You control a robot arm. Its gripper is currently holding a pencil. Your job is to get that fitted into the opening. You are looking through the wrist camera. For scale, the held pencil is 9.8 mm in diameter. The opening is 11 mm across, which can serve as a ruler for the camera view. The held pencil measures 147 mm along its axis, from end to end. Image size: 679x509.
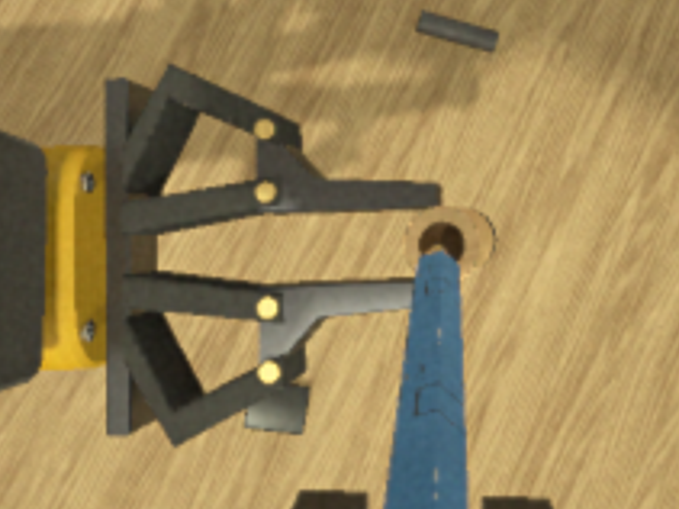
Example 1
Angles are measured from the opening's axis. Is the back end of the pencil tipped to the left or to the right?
right

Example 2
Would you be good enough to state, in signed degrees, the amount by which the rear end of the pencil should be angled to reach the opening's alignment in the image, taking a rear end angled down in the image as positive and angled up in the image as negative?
-12°

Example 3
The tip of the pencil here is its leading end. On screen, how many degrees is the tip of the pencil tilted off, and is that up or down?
12°, up

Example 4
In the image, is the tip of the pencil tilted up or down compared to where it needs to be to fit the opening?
up
